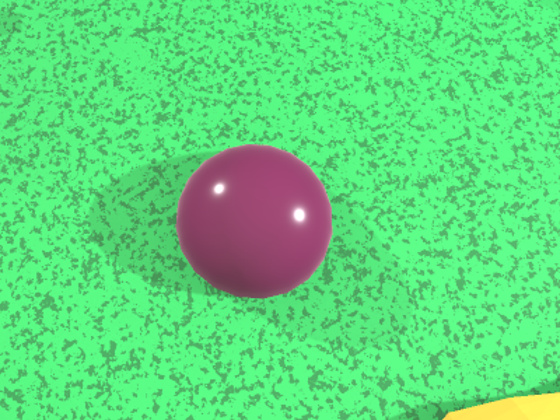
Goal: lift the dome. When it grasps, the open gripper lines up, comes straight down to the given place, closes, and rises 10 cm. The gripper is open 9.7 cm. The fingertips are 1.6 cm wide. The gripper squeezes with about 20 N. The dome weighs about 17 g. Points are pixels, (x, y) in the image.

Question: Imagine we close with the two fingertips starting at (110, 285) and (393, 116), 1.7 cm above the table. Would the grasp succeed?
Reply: No.
